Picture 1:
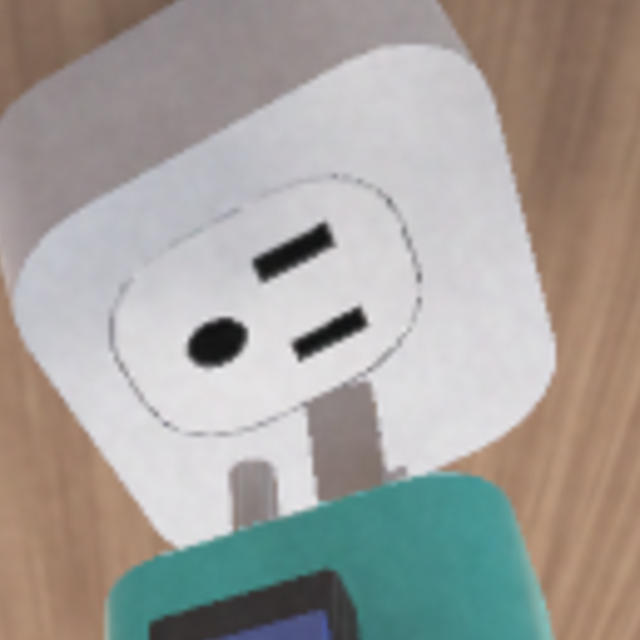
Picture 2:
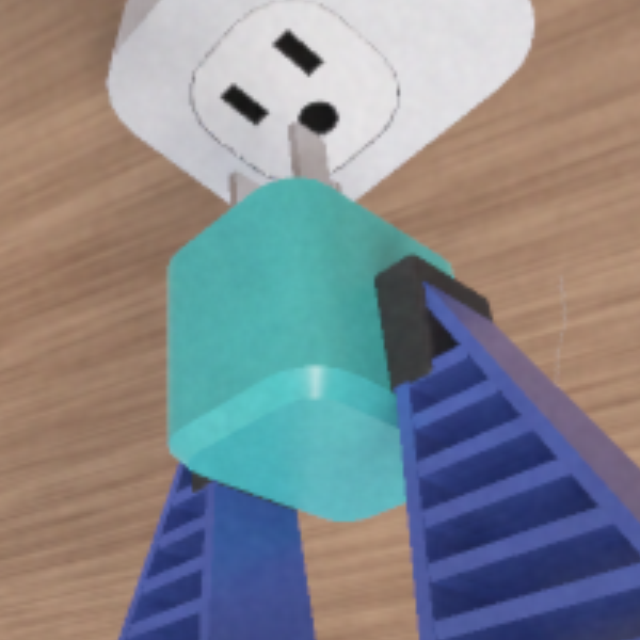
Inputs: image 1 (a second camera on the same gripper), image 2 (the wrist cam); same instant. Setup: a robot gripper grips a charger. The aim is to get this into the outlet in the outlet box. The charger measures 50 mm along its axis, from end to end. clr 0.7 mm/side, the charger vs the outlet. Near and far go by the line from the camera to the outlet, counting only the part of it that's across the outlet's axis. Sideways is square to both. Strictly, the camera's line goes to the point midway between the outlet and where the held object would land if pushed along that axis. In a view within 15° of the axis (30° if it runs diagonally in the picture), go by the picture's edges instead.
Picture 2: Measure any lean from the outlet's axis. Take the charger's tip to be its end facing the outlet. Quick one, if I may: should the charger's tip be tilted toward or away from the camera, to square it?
Away
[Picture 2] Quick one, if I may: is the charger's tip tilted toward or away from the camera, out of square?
Toward
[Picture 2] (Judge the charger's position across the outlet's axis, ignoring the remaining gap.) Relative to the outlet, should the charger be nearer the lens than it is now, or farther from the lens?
Nearer
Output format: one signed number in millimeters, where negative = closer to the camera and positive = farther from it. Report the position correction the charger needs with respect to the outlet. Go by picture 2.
-0.9
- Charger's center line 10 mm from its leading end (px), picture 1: x=316, y=529
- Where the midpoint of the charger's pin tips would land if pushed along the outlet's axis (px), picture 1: x=256, y=323
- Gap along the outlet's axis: 19.4 mm
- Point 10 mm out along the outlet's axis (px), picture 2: x=293, y=132
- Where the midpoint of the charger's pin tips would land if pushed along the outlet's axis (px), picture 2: x=298, y=103
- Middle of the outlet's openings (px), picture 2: x=293, y=98
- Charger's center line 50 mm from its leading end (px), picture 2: x=331, y=466
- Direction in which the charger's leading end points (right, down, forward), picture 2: [0.00, -0.84, 0.54]
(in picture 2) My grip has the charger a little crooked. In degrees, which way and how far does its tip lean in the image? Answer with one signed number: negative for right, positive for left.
4°
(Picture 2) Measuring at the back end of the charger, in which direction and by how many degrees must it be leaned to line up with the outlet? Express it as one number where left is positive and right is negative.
+4°
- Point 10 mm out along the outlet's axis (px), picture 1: x=293, y=382
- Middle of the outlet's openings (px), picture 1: x=267, y=317
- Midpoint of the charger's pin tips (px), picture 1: x=307, y=452
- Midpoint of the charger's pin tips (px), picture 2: x=299, y=171
